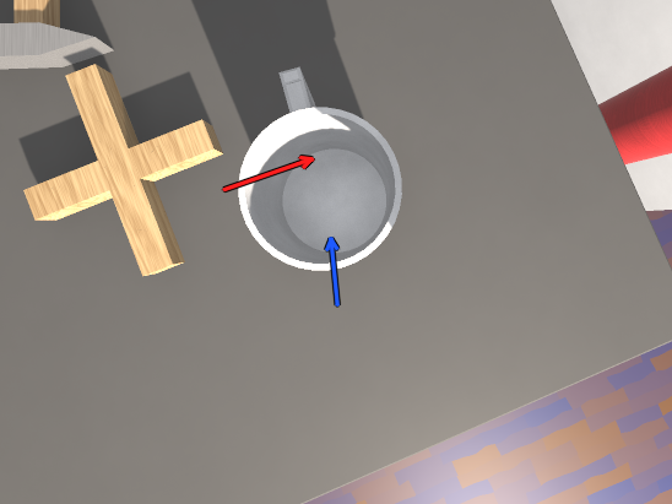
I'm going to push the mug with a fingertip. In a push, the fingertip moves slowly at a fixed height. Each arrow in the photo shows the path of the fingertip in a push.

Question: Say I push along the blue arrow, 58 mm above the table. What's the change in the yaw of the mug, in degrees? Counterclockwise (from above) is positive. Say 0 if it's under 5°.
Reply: 0
